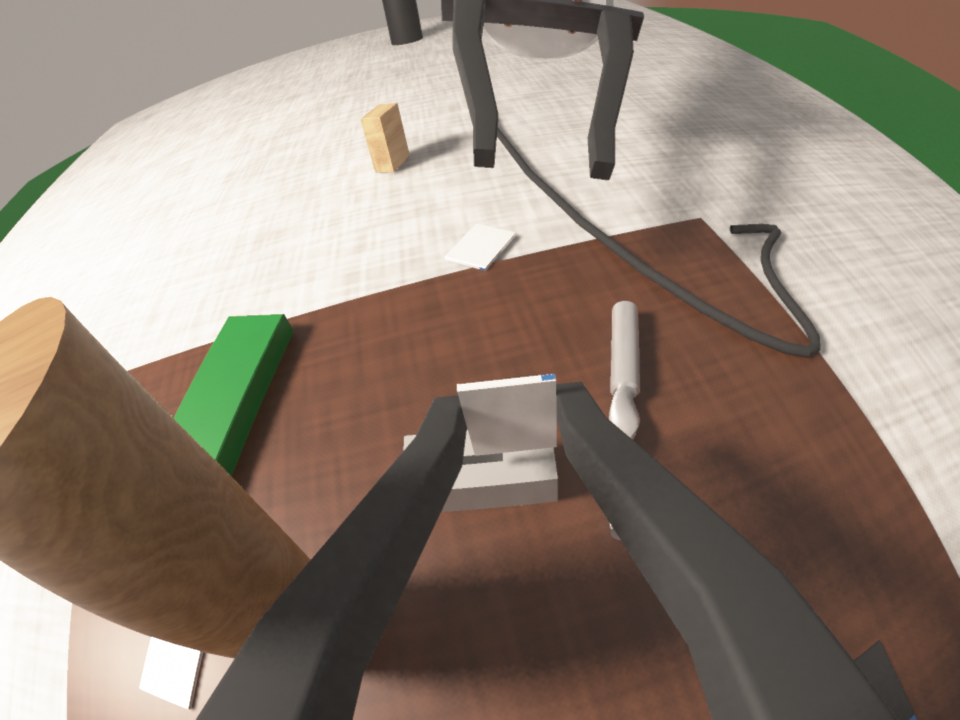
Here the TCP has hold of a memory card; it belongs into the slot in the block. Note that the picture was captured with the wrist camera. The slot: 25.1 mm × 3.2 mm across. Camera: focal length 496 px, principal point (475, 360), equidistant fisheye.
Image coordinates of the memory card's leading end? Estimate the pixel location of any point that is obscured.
(515, 448)
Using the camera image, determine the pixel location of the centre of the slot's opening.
(463, 460)
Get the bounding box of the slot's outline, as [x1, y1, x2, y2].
[423, 452, 503, 468]
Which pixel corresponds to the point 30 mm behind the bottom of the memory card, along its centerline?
(506, 387)
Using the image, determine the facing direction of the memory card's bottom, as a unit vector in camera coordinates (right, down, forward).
[0.13, 0.65, 0.75]
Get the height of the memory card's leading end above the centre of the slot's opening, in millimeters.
8.9 mm
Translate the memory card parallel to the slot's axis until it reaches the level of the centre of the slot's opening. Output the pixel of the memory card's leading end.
(517, 463)
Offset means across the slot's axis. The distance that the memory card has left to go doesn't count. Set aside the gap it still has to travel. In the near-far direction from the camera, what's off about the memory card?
It's too near the camera.
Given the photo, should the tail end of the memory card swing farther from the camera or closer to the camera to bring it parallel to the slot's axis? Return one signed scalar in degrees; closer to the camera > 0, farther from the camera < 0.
0
